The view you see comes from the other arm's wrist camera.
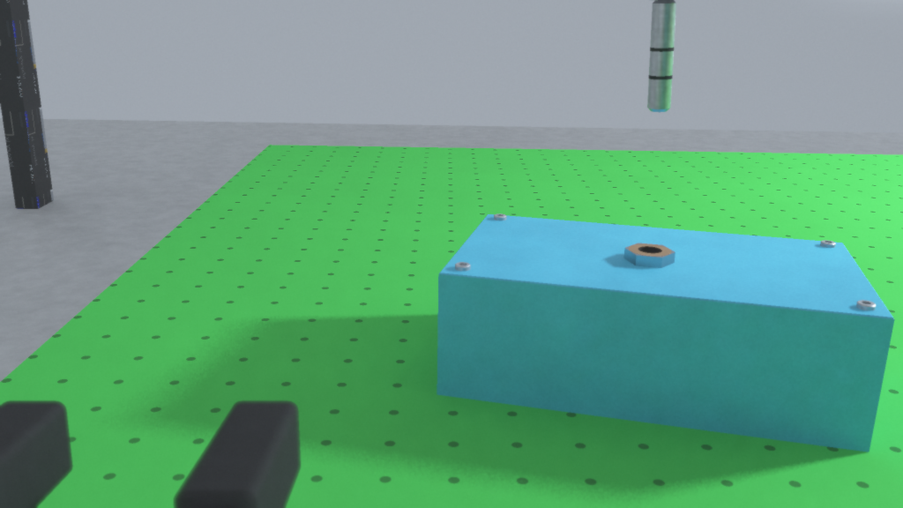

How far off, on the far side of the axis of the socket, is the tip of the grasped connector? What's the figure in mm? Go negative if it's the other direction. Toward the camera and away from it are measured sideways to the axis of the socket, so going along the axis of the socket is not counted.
+4.1
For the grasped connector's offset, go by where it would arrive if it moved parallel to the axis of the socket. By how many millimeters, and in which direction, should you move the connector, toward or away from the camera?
4.1 mm toward the camera
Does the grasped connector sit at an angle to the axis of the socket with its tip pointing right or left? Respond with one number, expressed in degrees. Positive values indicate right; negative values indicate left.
+2
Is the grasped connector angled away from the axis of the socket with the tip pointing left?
no
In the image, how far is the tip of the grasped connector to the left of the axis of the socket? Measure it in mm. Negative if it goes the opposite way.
+1.1
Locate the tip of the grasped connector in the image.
(658, 110)
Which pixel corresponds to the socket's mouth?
(649, 249)
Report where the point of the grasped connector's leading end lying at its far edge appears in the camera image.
(658, 109)
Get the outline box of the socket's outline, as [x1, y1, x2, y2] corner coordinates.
[637, 246, 662, 253]
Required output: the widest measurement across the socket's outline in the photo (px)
24
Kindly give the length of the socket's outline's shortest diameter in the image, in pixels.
7
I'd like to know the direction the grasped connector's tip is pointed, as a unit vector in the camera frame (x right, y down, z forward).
[0.03, 0.95, 0.32]
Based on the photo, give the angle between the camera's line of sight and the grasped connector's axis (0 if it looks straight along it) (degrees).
81
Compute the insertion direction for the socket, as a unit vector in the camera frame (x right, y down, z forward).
[-0.02, 0.95, 0.30]
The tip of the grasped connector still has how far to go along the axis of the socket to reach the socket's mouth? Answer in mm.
39.6 mm
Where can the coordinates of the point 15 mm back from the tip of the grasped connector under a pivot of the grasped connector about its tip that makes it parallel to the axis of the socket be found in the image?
(663, 56)
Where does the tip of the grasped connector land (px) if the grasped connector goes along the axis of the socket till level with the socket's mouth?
(646, 245)
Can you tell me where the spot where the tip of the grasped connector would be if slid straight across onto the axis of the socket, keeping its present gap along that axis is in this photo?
(662, 113)
